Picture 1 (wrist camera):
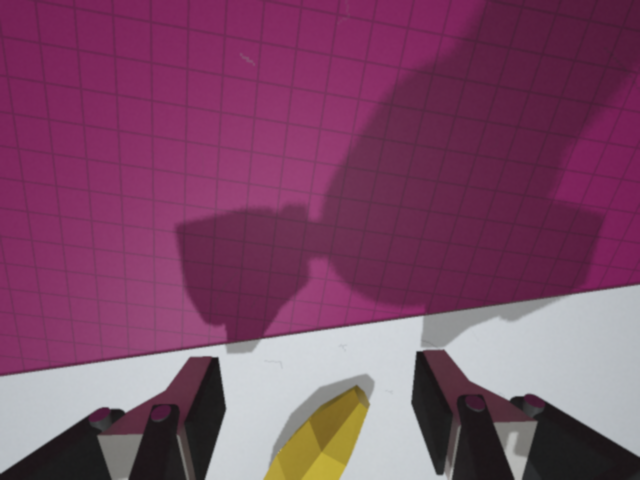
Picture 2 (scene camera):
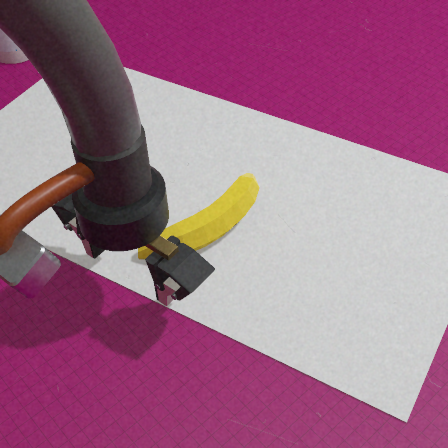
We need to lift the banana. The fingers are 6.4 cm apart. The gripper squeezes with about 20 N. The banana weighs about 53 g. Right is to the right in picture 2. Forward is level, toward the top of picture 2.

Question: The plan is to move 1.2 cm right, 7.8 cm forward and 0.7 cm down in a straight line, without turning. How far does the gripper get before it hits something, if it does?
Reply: About 3.4 cm
